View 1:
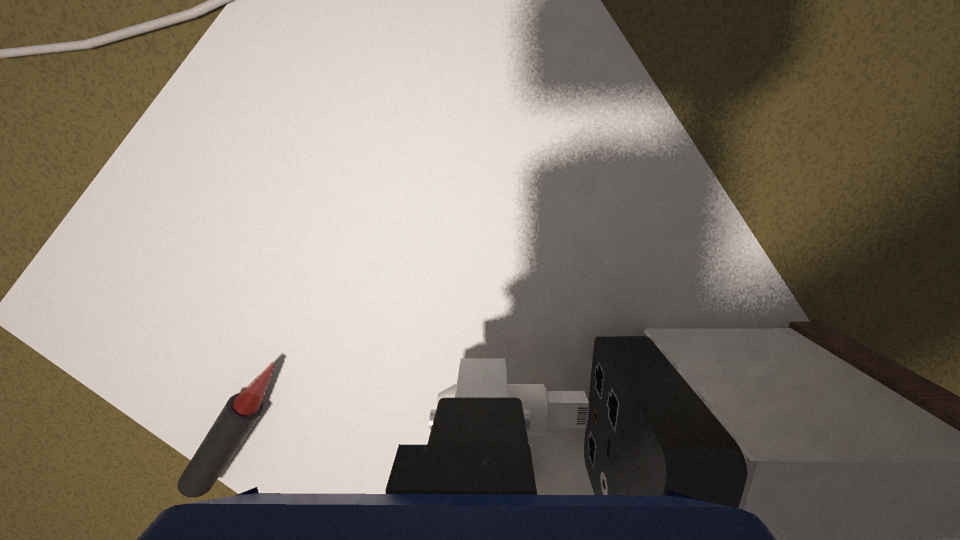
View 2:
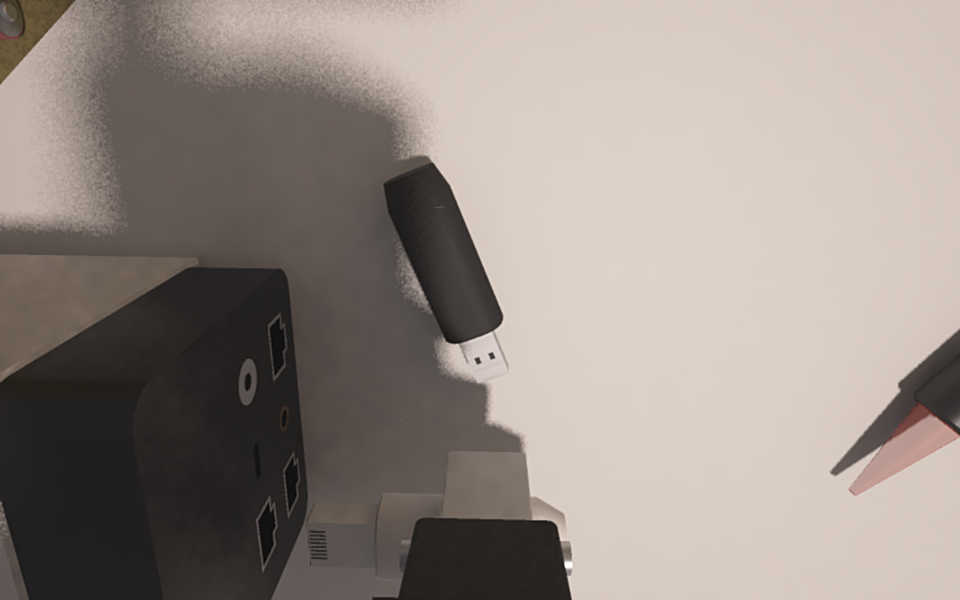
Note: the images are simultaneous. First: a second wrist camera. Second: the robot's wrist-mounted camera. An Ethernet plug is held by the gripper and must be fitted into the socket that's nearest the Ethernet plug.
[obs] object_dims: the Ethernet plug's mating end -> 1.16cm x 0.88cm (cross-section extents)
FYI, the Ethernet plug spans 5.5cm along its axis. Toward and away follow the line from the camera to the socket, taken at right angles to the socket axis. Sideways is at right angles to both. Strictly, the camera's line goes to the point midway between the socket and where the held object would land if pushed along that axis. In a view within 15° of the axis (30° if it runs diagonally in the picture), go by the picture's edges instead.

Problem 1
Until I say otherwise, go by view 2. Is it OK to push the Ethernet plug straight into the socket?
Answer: Yes. It's lined up and straight, so slide it straight in.
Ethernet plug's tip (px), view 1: (585, 409)
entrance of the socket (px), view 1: (613, 409)
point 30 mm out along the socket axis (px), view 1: (532, 409)
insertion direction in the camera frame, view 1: [1.00, -0.01, -0.02]
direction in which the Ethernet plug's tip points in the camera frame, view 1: [1.00, 0.00, -0.02]
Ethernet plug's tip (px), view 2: (312, 534)
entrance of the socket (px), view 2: (266, 533)
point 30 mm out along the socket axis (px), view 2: (401, 536)
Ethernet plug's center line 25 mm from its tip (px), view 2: (425, 537)
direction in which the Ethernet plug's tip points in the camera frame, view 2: [-1.00, -0.02, 0.01]
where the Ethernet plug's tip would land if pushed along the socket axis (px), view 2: (266, 533)
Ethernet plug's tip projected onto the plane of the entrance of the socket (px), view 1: (613, 409)
